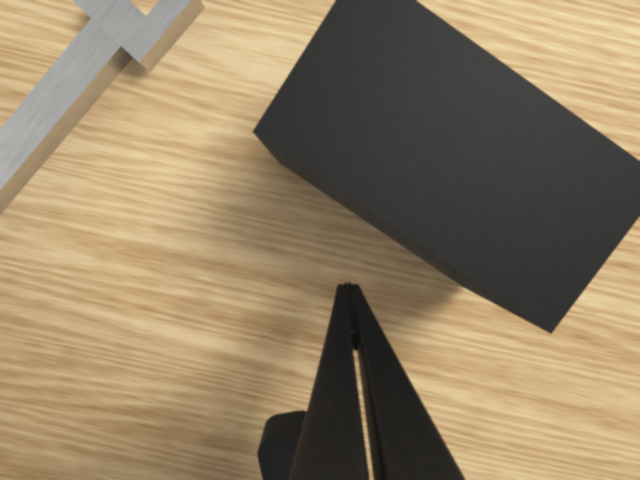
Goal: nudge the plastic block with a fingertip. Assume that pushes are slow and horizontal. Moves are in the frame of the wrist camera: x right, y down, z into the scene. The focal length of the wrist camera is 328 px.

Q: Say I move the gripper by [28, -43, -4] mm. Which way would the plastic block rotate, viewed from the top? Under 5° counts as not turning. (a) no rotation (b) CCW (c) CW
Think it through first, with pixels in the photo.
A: The push goes from [347, 290] to [420, 180].
In the photo, it goes mostly up.
The center of mass is at [426, 169]. Projected to the push's height, it's at [431, 167].
The push's line passes through the center of mass.
Pushing up, through the center of mass, slides it with almost no turn.
Answer: a
